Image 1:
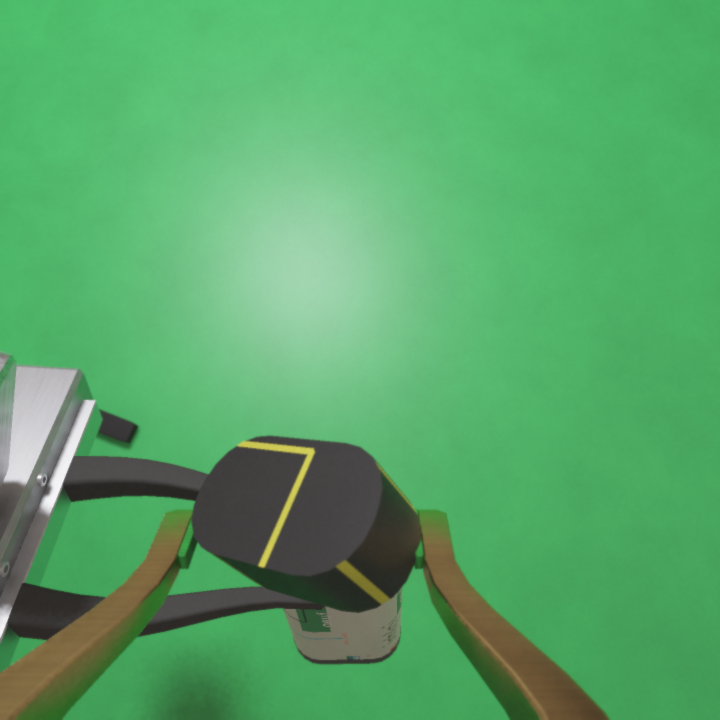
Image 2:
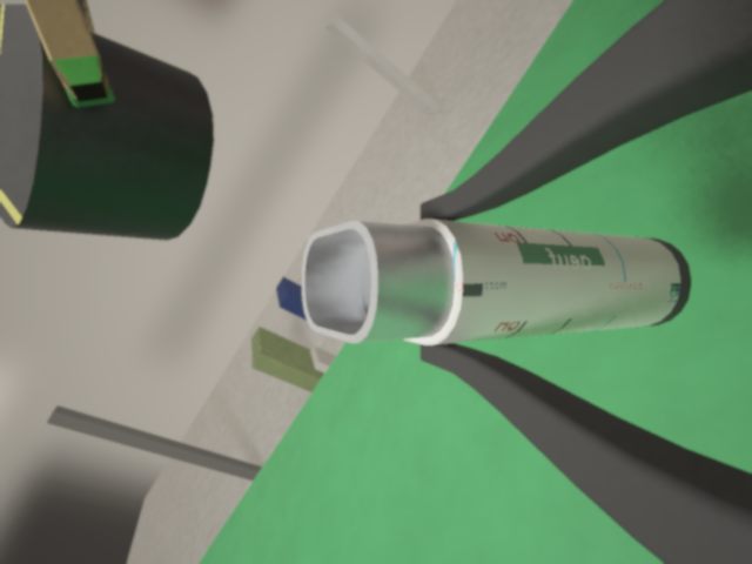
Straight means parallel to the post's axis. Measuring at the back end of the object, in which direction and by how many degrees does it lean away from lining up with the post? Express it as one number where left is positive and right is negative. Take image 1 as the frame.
+23°
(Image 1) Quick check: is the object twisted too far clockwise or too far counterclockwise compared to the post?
clockwise
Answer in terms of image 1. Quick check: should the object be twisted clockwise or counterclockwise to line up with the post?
counterclockwise
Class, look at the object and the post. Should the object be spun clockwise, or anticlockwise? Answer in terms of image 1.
anticlockwise
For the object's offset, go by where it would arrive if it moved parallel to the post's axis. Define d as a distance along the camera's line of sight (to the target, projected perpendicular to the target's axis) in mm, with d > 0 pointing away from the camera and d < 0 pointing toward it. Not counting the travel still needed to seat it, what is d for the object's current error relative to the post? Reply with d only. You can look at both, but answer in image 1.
-28.7
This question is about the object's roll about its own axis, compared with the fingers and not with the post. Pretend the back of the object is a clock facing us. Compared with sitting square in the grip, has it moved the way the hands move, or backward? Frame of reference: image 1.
It has moved the way the hands move, 22°.
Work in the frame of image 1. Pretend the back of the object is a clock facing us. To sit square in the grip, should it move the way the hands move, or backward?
It should move backward, 22°.
